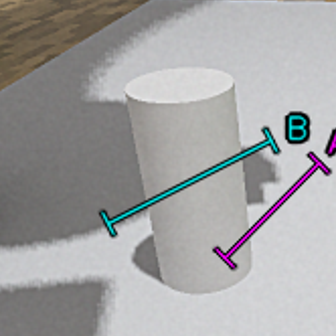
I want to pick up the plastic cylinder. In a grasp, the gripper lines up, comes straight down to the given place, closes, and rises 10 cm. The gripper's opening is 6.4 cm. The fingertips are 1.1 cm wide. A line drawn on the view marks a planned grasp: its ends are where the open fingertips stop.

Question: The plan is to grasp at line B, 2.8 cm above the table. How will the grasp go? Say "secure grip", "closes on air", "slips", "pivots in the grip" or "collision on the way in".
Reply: secure grip
